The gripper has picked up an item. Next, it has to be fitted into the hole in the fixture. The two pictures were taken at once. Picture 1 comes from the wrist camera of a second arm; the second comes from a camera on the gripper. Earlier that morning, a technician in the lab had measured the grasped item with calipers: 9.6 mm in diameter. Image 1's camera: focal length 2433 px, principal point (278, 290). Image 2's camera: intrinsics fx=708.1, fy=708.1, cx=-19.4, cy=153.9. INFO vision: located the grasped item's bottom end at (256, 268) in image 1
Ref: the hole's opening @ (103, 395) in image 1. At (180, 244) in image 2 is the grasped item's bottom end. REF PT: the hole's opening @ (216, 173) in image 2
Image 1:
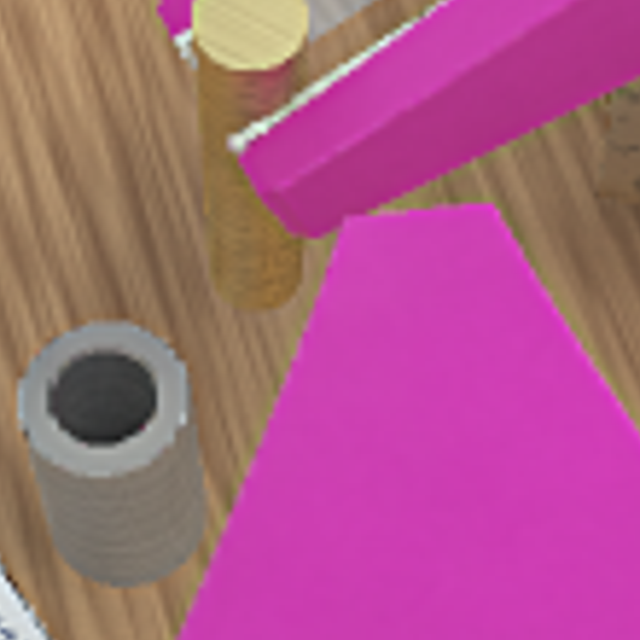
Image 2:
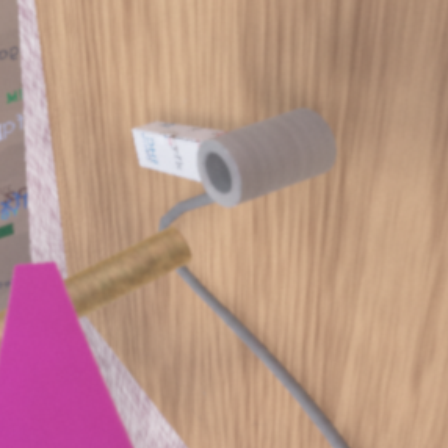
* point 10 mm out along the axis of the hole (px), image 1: (94, 351)
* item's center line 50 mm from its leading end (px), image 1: (250, 35)
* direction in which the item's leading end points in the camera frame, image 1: [0.00, 0.37, 0.93]
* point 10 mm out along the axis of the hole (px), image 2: (184, 185)
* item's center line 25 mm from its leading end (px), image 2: (88, 290)
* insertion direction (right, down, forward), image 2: [0.93, -0.29, 0.23]
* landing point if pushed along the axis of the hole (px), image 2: (261, 214)
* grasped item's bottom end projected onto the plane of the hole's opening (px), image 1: (265, 376)
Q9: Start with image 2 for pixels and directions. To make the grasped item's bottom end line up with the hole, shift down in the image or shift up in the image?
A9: up
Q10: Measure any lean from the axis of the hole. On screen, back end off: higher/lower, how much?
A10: Lower, 6°
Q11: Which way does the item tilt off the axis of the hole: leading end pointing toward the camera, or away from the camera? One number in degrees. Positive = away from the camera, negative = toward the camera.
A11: -6
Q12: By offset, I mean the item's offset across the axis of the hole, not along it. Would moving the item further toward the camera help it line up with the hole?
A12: No
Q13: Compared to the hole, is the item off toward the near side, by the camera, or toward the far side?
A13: Toward the near side, 12 mm.
